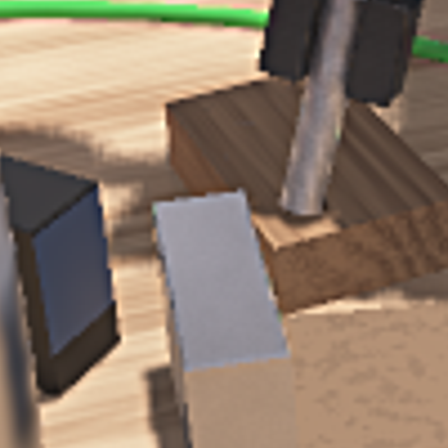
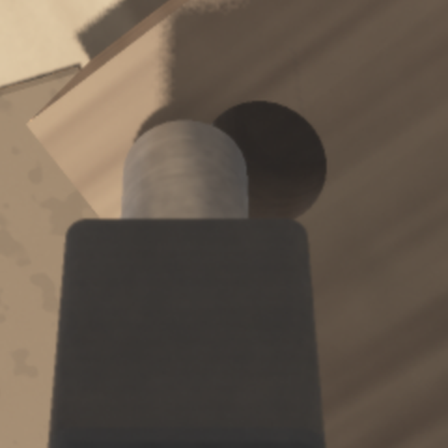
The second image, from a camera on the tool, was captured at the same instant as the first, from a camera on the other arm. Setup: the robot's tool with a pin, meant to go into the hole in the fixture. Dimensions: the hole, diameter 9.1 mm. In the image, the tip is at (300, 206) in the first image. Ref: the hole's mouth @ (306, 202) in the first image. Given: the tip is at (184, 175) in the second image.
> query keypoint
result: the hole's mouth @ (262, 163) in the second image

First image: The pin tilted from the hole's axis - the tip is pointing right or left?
Left
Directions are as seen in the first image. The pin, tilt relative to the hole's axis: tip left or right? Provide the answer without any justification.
Left
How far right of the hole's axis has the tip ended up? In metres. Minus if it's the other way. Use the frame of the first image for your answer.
-0.0011
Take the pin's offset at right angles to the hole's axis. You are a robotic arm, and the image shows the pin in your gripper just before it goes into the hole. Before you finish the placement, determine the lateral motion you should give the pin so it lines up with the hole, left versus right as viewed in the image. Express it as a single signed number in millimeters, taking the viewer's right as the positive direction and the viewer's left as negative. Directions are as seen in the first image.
+1.1 mm
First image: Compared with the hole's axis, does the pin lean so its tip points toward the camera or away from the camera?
Toward
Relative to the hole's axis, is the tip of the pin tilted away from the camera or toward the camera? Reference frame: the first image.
Toward
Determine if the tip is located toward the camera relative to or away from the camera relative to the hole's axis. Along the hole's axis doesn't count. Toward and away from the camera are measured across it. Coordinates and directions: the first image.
Toward
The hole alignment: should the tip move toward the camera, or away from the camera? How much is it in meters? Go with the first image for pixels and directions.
0.0049 m away
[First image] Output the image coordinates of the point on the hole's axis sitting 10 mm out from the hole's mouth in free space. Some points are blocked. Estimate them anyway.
(303, 160)
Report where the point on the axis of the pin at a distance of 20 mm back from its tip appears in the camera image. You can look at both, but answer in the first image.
(322, 113)
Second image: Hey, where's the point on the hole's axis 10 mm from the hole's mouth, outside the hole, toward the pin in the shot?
(232, 211)
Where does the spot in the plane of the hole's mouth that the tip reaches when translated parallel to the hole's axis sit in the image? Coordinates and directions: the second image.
(192, 164)
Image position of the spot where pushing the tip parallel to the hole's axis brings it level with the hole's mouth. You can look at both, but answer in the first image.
(301, 216)
